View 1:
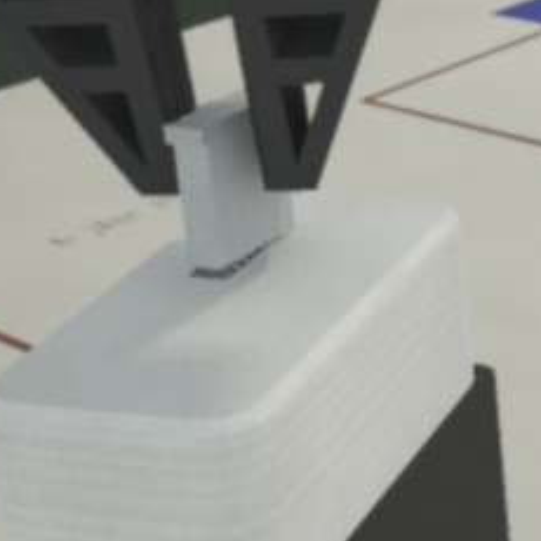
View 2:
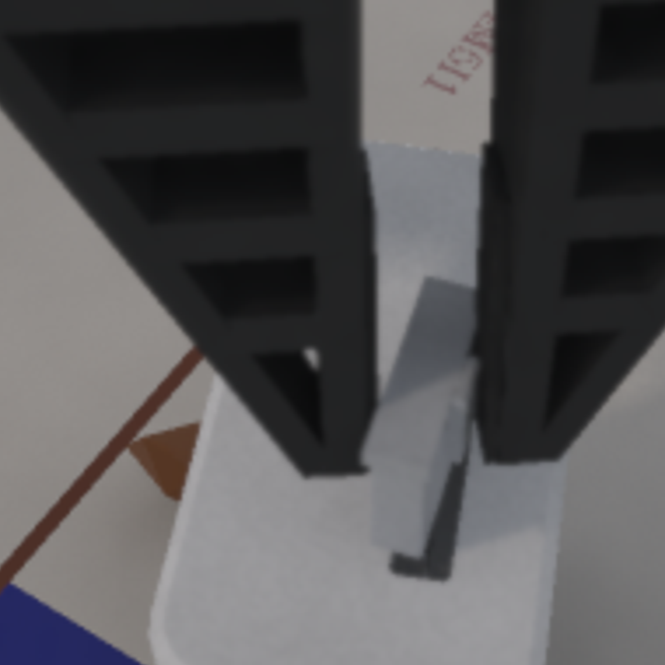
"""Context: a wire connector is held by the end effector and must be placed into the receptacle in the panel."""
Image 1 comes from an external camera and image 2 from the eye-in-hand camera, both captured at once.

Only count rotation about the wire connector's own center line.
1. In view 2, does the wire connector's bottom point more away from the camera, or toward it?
Away
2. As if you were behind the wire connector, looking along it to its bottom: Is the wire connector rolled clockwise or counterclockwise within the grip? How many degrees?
Clockwise, 22 degrees
